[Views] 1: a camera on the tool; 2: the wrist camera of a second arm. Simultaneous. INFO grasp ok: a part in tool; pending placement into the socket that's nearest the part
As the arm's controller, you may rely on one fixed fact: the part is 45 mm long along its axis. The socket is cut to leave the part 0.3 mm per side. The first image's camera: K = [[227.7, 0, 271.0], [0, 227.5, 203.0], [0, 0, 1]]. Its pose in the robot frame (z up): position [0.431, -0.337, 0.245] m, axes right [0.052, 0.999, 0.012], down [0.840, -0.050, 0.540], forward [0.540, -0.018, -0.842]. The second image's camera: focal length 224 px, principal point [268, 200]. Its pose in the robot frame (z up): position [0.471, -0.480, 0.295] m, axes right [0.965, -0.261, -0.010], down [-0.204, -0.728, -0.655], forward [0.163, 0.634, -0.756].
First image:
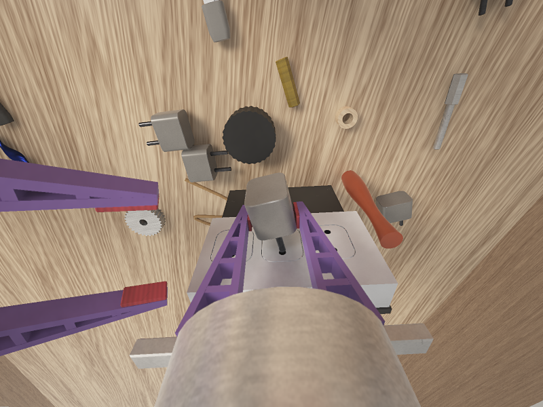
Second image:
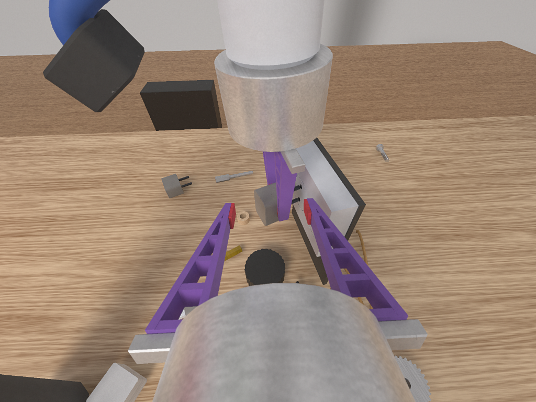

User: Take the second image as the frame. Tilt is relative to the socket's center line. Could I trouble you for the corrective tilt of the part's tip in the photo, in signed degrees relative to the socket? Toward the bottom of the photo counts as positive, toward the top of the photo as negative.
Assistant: +9°

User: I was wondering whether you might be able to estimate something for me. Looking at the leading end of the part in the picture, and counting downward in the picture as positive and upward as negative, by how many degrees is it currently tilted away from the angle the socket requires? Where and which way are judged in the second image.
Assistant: -9°

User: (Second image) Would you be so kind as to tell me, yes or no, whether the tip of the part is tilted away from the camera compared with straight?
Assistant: Yes

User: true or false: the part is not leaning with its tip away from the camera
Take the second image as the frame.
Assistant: false
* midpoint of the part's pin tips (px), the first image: [281, 241]
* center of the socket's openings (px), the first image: [281, 242]
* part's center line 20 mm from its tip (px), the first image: [275, 219]
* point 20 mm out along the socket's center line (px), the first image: [280, 220]
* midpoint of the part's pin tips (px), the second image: [298, 193]
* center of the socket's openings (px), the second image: [300, 193]
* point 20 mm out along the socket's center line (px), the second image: [281, 197]
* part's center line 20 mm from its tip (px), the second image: [281, 200]
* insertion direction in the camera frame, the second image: [0.97, -0.20, 0.16]
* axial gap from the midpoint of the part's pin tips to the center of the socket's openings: 1 mm
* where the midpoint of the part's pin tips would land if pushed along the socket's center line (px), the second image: [300, 193]
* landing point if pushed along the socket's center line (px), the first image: [281, 242]
